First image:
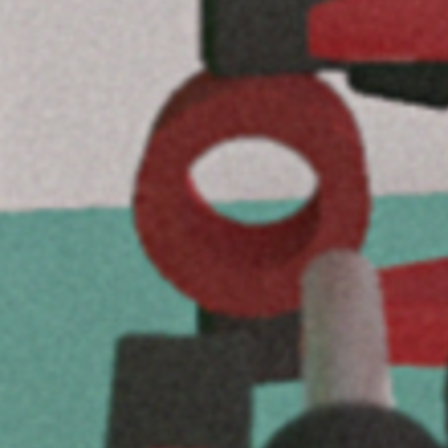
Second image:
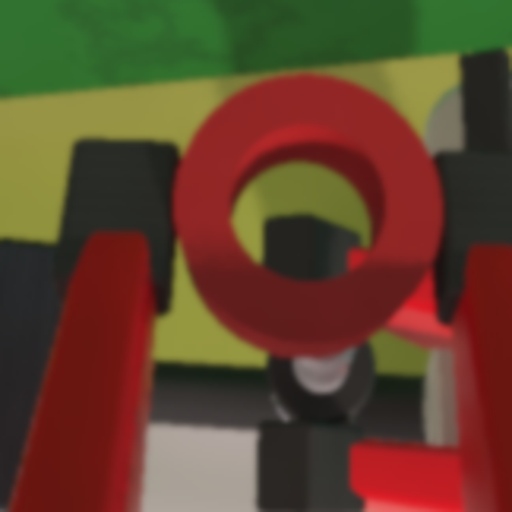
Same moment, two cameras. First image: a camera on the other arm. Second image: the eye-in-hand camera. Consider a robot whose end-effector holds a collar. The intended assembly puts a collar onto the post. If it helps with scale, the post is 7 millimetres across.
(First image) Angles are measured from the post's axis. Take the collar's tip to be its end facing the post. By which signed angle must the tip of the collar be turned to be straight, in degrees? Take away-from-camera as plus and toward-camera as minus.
+3°

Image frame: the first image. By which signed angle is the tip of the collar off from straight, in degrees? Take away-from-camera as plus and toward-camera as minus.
-3°

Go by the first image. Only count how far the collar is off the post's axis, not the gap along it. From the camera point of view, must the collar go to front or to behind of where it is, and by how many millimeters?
To behind, 2.5 mm

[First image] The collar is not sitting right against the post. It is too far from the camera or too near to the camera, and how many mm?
Too near to the camera, by 2.5 mm.

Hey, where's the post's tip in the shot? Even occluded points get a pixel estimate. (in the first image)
[340, 279]

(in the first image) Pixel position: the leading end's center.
[251, 206]

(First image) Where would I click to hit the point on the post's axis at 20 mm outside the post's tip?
[336, 194]

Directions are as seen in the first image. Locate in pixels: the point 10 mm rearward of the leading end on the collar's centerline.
[254, 173]

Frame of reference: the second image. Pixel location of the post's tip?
[323, 336]

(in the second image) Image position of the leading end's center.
[300, 231]

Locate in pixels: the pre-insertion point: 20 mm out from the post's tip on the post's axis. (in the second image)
[326, 309]

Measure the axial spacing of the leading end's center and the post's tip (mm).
10.6

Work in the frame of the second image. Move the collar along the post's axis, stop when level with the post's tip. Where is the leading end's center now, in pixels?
[301, 251]

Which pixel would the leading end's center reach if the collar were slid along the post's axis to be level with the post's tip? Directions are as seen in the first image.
[247, 253]
